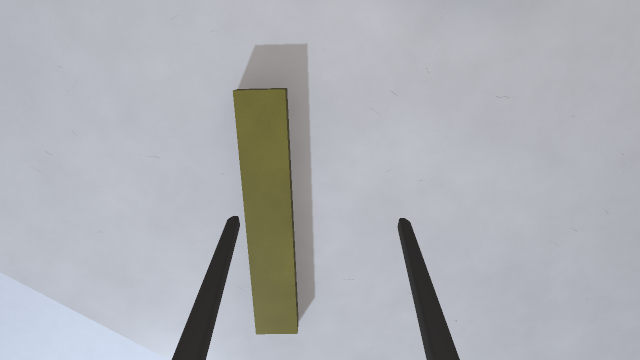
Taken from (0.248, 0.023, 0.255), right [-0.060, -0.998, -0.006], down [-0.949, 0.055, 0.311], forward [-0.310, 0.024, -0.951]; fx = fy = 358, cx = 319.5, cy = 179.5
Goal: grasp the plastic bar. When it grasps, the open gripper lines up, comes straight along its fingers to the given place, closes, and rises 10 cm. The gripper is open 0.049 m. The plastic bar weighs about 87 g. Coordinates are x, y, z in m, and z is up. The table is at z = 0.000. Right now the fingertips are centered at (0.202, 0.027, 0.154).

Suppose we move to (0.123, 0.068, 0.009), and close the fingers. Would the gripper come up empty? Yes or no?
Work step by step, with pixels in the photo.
Open fingertips: (240, 239) and (304, 240)
Their height above the table: 0.009 m
Way in: clear.
The fingers overlap it by 0.007 m from their tips.
Width at the pads: 0.033 m
Once gripped, the pads press on it head-on.
Weight: about 87 g
Center of mass: (270, 221)
The pads can hold that.
Answer: No

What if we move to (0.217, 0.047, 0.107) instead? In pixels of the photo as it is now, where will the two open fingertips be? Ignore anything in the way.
(210, 144) and (326, 145)

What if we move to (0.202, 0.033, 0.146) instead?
(223, 212) and (372, 214)
